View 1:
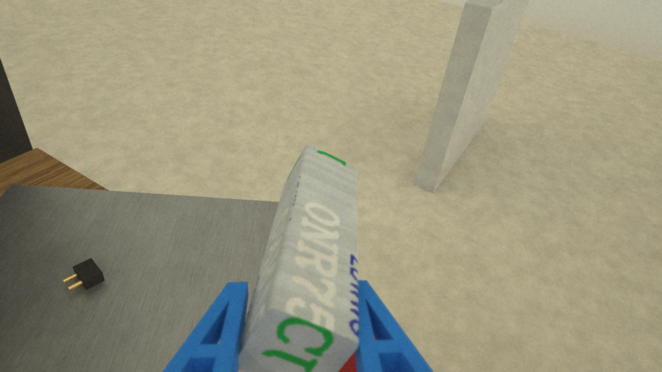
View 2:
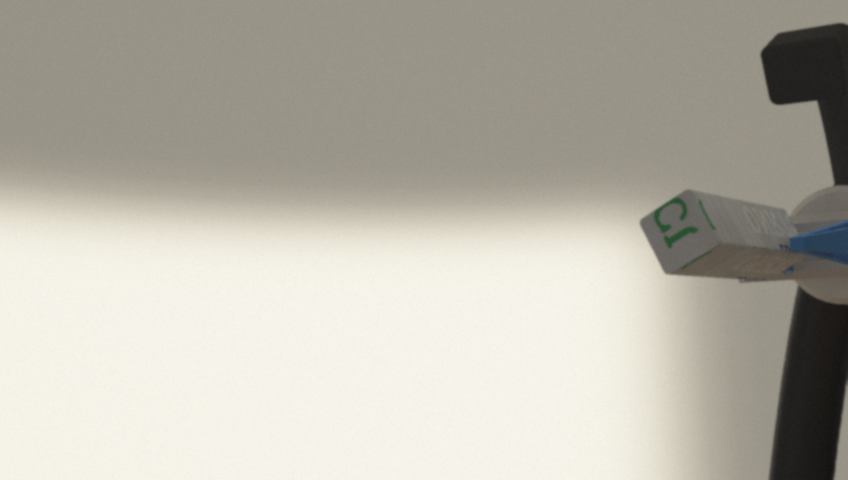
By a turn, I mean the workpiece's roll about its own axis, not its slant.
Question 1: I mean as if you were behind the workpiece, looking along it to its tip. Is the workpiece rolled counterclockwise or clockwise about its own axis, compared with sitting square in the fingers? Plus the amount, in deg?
clockwise, 25.4°
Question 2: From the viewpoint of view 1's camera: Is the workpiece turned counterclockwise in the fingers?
no
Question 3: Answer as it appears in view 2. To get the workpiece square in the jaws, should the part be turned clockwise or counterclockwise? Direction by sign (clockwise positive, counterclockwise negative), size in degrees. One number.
25.4
